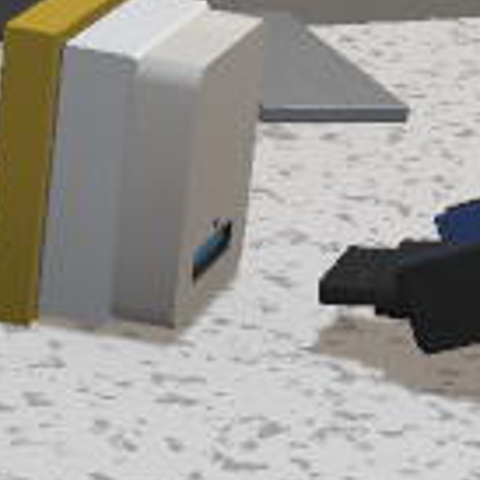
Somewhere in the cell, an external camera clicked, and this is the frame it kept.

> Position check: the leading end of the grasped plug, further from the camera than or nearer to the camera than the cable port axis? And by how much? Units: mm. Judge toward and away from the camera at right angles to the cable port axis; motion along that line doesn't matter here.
Unclear from this view: somewhere between 10.0 mm nearer and 2.0 mm further. I'd look again from closer, or from another side.
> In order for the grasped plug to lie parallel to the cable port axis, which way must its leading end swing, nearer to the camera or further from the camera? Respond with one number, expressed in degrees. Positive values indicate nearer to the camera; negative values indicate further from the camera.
2.1
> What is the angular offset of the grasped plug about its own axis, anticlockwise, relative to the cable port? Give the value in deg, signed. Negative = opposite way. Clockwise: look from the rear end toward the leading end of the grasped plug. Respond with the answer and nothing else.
0.0
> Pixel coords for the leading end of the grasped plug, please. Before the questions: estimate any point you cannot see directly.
(334, 274)
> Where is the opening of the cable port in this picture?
(212, 250)
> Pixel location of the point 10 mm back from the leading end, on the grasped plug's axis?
(387, 277)
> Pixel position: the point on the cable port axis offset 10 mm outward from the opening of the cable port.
(264, 260)
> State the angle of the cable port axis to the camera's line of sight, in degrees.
76.4
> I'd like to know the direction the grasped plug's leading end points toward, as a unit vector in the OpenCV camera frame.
[-0.98, -0.04, 0.18]
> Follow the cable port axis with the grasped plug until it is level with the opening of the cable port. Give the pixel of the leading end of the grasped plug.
(212, 251)
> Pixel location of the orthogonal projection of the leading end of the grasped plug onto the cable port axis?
(334, 273)
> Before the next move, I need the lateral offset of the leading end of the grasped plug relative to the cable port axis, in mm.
0.2
